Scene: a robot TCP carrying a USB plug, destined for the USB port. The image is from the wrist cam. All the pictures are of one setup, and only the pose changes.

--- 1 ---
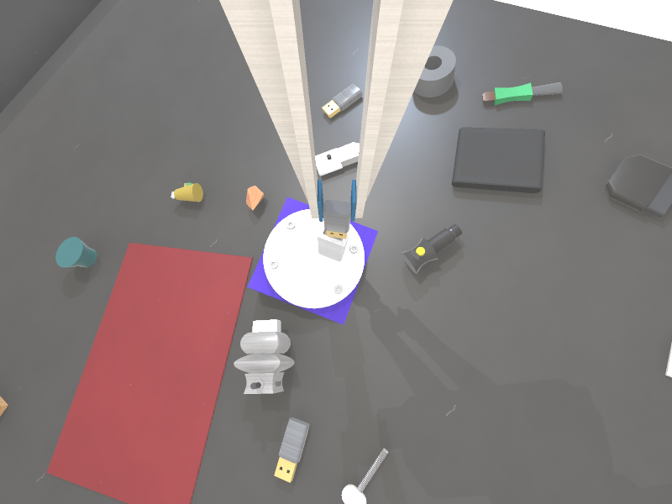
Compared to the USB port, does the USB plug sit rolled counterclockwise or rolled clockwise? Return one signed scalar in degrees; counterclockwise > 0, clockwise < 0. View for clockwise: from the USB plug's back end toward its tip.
12
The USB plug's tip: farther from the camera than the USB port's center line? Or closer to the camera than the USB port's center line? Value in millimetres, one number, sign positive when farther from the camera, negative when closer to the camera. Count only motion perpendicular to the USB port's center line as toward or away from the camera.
0
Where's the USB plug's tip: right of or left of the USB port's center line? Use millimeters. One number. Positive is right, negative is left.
2
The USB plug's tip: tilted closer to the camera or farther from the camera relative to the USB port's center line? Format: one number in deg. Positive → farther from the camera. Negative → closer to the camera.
-7

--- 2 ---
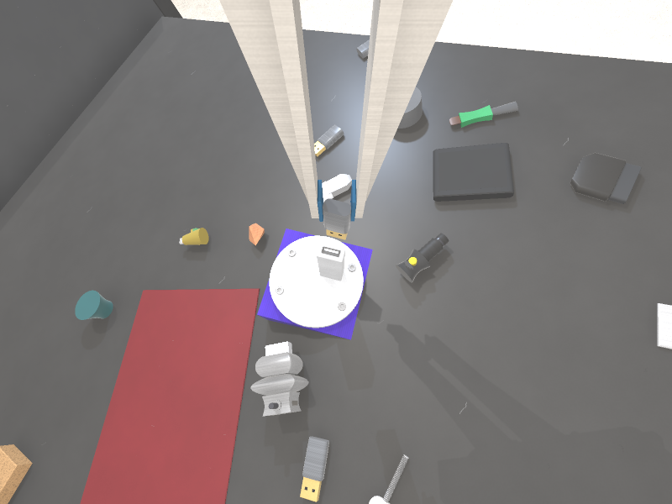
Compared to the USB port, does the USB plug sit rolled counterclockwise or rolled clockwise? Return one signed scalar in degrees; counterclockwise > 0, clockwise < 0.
-2
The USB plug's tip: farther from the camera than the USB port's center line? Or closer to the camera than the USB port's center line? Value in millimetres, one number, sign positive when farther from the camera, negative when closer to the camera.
2
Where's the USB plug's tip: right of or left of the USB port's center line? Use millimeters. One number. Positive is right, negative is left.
4
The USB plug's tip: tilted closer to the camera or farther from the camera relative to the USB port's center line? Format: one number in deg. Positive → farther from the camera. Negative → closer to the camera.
0

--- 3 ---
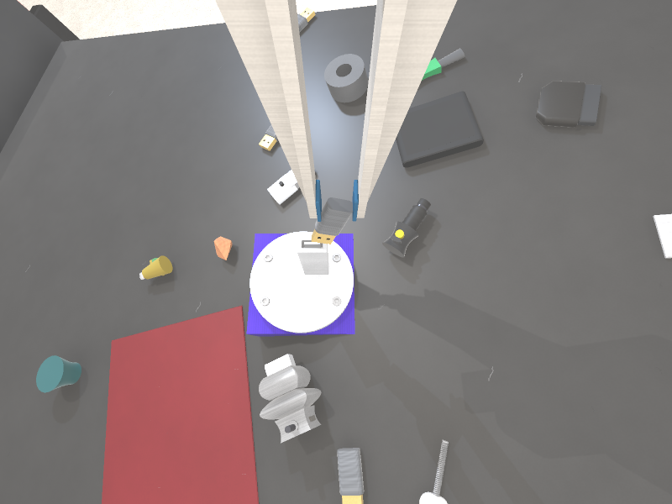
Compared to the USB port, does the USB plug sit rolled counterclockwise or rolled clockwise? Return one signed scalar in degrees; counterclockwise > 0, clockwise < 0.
0
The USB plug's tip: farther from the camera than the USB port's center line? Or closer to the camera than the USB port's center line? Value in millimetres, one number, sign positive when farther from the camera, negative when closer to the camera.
1
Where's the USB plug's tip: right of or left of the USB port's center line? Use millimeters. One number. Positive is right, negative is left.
6
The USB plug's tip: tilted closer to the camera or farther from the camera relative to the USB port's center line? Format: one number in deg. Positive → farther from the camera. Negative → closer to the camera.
-7

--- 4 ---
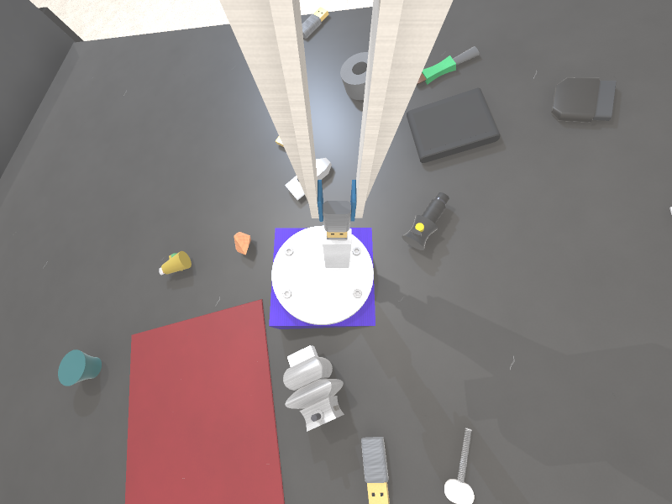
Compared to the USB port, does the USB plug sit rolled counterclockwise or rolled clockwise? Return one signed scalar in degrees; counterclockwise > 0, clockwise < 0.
0
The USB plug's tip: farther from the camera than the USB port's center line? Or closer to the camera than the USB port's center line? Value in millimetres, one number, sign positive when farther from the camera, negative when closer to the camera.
0
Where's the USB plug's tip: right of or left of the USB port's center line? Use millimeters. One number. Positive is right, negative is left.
0
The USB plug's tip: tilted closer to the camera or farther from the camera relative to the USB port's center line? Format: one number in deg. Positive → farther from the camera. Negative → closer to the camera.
0

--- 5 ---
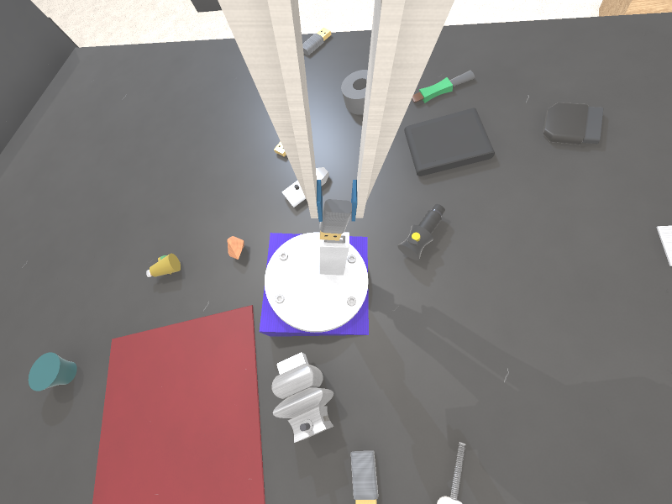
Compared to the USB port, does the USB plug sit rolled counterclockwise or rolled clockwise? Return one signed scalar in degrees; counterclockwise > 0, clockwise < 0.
2
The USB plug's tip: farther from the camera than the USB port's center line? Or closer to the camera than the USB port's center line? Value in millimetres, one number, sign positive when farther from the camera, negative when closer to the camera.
0
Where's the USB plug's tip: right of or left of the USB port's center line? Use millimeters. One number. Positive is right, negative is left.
-3
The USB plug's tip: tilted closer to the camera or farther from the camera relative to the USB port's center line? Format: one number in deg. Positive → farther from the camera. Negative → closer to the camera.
-1

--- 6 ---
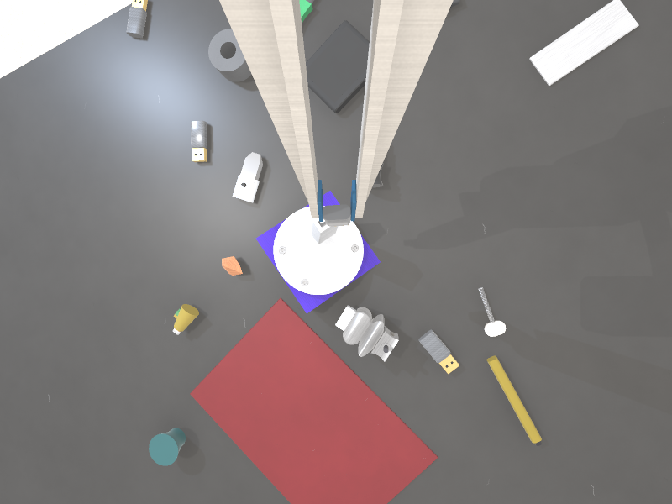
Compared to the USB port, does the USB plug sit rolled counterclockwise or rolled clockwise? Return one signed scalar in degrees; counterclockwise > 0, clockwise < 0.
-32
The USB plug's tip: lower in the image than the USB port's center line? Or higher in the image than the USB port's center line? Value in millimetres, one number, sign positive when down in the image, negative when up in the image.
9
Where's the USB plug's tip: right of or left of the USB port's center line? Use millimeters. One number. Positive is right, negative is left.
5
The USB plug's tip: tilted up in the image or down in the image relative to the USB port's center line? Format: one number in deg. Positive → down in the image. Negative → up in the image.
-5

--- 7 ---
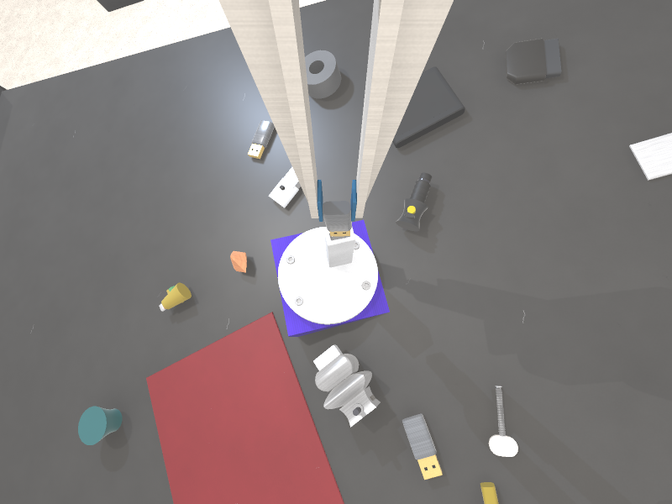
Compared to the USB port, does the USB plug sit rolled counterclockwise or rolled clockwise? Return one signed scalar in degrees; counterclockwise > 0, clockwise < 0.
-13
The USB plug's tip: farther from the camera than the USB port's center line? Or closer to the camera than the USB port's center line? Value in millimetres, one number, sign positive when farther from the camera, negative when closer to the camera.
-1
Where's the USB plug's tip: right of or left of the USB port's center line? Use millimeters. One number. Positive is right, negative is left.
0
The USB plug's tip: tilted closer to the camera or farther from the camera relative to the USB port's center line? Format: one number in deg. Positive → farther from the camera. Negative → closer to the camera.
1

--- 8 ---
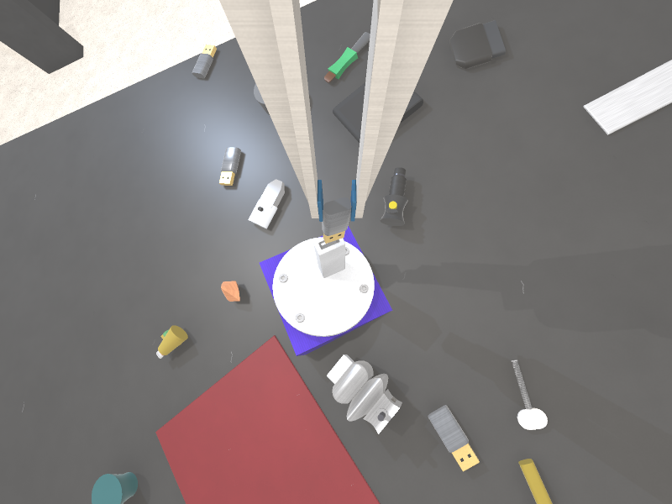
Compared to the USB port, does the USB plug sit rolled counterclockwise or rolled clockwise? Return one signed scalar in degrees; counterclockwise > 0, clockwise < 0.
-3
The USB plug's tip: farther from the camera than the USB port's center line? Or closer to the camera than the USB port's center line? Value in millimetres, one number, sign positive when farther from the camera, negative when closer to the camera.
0
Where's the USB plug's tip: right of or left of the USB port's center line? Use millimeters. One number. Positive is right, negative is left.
3
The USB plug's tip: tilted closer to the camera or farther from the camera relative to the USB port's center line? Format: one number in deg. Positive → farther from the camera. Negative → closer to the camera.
-3
